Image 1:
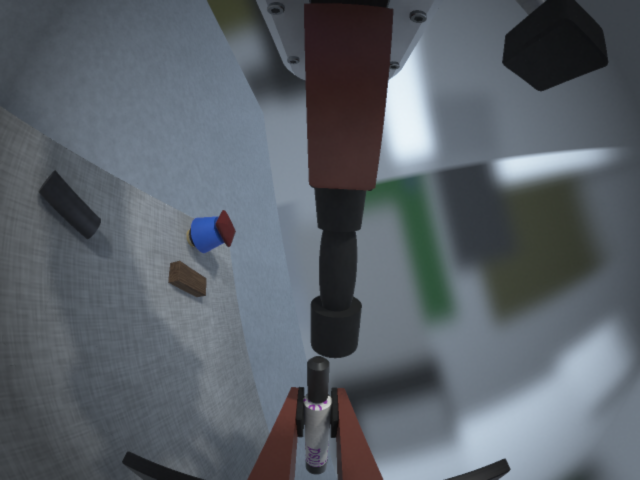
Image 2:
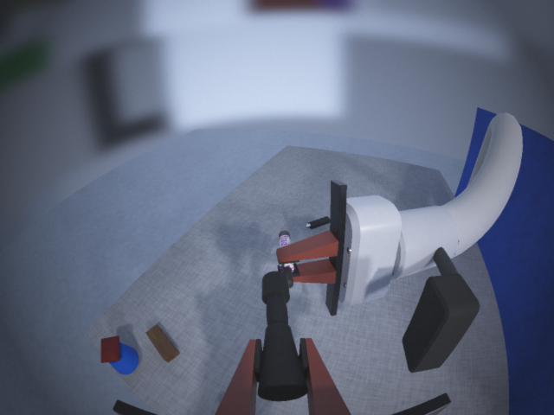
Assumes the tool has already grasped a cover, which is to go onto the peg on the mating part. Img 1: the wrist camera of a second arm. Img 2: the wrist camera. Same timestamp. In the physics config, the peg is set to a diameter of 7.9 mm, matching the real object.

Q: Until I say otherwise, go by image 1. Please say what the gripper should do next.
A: Tilt the cover's back end 2.6° farther from the camera, pivoting on its leading end. Move the cover 5.5 mm left and 9.3 mm closer to the camera. Then push it straight on.
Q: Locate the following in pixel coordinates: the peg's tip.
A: [318, 359]
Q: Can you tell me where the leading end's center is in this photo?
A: [334, 343]
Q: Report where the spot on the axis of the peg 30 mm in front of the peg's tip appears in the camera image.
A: [319, 280]
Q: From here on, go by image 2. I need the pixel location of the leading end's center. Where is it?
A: [274, 280]
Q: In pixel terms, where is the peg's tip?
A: [288, 286]
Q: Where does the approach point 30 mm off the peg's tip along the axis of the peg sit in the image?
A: [290, 316]
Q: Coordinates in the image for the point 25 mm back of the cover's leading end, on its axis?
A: [276, 305]
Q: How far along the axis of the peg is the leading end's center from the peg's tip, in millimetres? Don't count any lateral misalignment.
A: 0.5 mm
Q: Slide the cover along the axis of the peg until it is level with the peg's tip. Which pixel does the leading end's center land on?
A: [274, 280]
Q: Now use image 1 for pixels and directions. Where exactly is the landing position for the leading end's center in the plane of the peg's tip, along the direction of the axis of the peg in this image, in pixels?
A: [334, 344]
